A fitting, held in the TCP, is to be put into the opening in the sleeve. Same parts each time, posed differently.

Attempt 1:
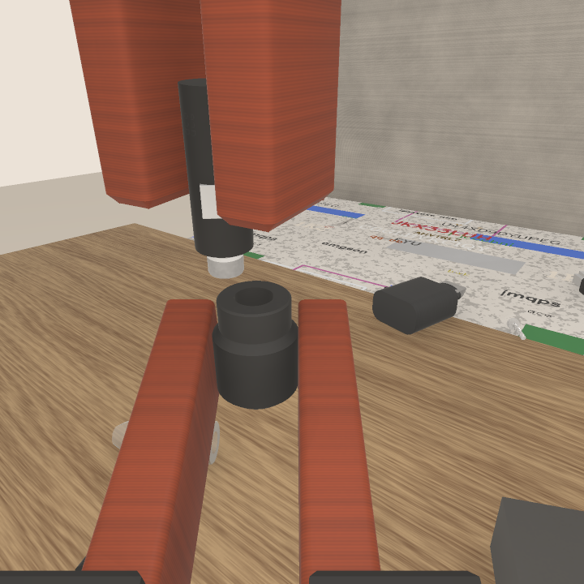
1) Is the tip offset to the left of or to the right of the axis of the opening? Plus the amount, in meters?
Left, 0.0053 m
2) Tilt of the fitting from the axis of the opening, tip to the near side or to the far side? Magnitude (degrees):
Far side, 3 degrees
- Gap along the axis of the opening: 0.0058 m

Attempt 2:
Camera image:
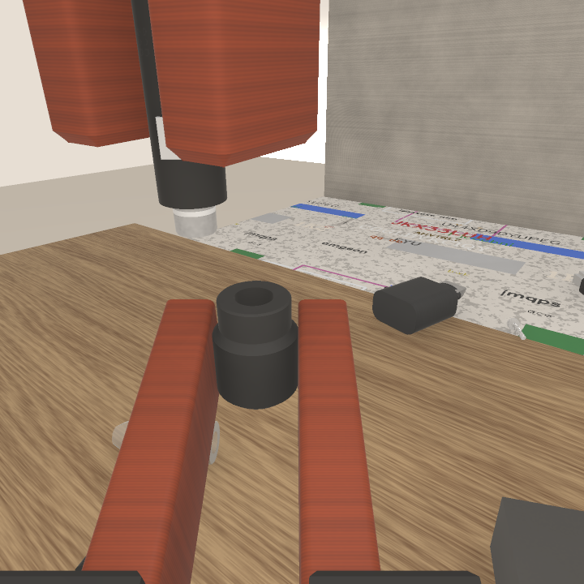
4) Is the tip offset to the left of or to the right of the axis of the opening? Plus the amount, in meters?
Left, 0.0099 m
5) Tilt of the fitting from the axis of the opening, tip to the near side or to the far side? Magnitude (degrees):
0 degrees
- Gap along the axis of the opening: 0.0174 m

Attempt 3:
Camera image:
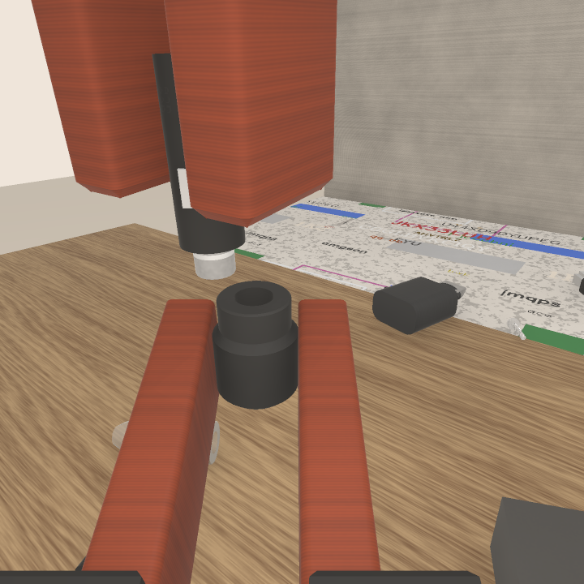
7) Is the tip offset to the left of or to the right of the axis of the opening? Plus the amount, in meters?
Left, 0.0070 m
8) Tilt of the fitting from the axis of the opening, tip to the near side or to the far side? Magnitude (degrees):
Near side, 1 degree
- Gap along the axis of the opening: 0.0101 m

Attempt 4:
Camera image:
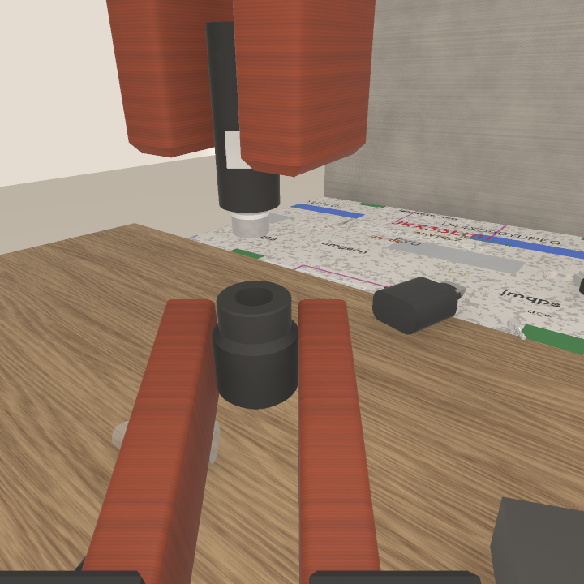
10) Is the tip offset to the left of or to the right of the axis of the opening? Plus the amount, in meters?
0.0000 m
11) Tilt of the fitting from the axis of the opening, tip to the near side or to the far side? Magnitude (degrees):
0 degrees
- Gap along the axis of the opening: 0.0142 m
